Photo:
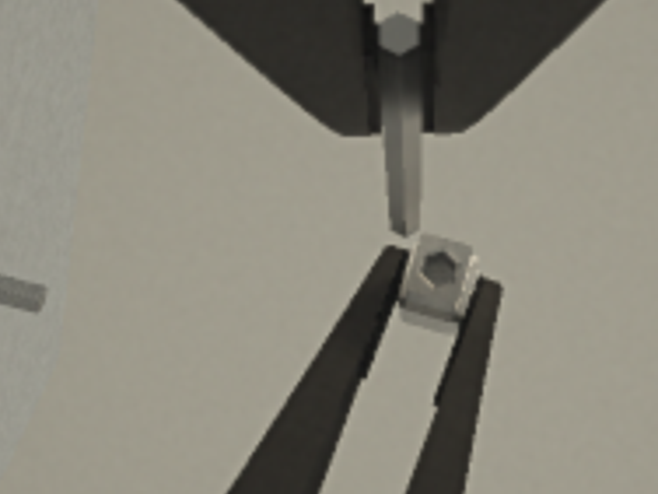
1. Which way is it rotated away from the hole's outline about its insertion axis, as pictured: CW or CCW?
CCW

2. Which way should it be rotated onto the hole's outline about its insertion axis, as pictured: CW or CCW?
CW

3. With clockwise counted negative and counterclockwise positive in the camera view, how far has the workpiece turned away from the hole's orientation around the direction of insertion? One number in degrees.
+18.0°

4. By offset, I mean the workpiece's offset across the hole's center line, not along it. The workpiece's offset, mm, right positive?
-6.2 mm

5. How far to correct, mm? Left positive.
-6.2 mm

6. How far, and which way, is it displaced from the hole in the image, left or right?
6.2 mm left

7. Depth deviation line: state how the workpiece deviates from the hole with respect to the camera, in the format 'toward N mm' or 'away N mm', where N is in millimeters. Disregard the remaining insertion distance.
away 8.1 mm

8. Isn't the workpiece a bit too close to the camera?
No

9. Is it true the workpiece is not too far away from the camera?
No
